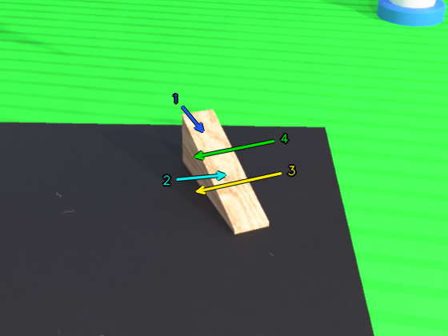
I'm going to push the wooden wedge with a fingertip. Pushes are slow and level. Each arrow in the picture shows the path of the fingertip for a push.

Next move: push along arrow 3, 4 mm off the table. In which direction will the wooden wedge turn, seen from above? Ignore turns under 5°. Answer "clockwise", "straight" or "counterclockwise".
clockwise
